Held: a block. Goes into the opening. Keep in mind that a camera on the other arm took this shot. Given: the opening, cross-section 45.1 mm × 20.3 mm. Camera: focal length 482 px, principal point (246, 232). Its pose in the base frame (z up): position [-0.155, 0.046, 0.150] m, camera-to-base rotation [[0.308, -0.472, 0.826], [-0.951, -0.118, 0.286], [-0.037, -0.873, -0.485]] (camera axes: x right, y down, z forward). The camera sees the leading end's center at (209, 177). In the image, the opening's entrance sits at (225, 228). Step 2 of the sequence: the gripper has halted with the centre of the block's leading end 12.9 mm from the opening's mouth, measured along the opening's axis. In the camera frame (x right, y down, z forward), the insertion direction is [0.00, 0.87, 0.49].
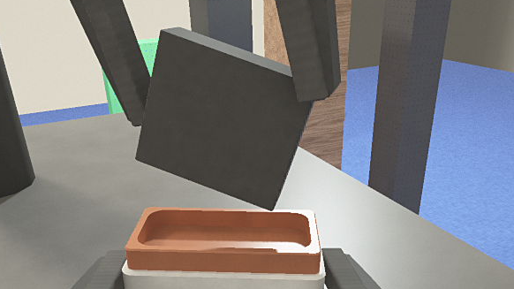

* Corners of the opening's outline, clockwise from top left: (151, 209), (307, 212), (312, 249), (133, 245)
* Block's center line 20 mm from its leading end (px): (230, 104)
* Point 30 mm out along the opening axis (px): (222, 117)
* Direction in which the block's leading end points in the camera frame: [-0.29, 0.83, 0.48]
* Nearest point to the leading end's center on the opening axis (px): (224, 183)
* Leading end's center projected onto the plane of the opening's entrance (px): (211, 221)
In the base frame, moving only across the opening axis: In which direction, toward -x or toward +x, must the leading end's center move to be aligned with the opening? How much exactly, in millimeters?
2.6 mm -x
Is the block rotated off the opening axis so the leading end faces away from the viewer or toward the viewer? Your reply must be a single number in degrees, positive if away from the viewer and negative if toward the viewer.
2
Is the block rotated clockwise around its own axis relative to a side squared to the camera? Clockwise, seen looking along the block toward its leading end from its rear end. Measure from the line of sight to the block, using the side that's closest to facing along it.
Yes
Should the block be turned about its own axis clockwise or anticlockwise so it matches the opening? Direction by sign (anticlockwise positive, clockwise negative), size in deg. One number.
10
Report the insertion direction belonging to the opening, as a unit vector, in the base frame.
[-0.01, 0.03, -1.00]
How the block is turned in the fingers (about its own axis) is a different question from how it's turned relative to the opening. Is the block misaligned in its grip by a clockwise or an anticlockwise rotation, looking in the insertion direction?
Anticlockwise
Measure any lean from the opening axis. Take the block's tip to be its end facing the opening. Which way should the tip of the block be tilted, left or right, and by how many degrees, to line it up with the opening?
Right, 17 degrees
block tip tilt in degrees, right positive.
-17
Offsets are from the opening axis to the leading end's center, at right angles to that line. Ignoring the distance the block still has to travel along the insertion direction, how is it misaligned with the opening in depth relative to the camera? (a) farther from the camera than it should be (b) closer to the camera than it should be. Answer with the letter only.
a
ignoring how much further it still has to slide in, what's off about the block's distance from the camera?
it's too far
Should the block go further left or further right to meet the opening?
right
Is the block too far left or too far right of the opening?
left
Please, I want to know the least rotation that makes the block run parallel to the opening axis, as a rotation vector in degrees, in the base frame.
[-16, -5, 0]
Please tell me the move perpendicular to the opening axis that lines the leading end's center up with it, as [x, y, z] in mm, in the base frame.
[-2.6, -5.1, -0.1]
